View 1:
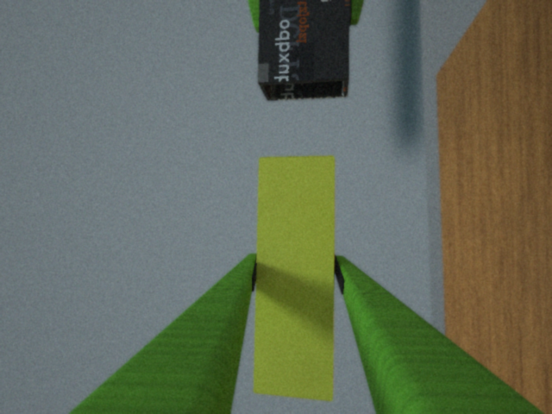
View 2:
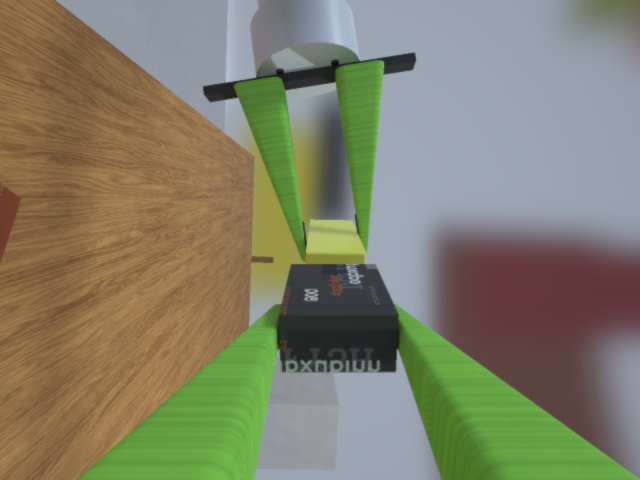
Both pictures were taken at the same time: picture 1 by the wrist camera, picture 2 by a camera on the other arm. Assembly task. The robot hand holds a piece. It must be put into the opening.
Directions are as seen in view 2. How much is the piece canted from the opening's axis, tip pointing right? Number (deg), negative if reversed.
0
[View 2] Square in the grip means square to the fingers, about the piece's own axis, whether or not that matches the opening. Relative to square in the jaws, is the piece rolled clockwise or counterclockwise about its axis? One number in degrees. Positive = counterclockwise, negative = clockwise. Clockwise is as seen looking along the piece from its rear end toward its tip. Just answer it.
9
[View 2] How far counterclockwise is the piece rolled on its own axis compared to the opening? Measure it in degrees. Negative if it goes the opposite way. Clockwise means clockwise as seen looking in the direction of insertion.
1
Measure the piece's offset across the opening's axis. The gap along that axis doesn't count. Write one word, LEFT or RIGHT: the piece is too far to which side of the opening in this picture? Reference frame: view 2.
RIGHT
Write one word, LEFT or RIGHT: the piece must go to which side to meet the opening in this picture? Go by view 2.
LEFT
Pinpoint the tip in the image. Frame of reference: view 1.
(298, 159)
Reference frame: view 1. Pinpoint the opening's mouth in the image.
(304, 91)
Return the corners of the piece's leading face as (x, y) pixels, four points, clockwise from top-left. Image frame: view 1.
(261, 156), (332, 155), (333, 161), (267, 162)
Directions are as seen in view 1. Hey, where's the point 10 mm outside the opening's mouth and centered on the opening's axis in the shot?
(304, 114)
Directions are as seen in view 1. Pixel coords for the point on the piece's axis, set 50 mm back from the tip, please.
(296, 282)
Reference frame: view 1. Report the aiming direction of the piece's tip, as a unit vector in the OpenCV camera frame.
[0.02, -1.00, 0.08]
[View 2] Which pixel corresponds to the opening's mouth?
(333, 285)
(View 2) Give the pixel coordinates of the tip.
(335, 265)
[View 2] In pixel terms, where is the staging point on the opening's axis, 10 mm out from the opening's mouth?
(332, 277)
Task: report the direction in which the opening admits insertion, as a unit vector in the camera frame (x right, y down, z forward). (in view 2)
[0.00, 0.23, -0.97]
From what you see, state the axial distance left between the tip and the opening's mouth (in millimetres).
28.9 mm
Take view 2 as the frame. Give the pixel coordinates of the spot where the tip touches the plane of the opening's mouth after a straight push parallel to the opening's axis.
(338, 285)
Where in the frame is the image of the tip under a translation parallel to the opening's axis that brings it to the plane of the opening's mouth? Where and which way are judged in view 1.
(299, 91)
